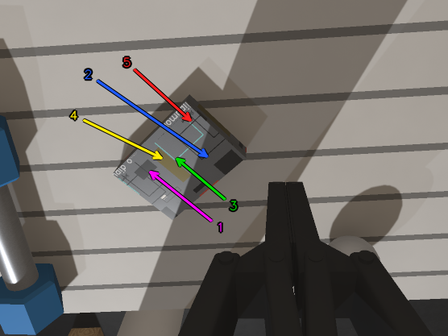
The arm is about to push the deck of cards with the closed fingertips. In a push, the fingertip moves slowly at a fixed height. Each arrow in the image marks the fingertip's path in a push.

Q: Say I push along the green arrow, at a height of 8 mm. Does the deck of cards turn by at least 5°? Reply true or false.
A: false
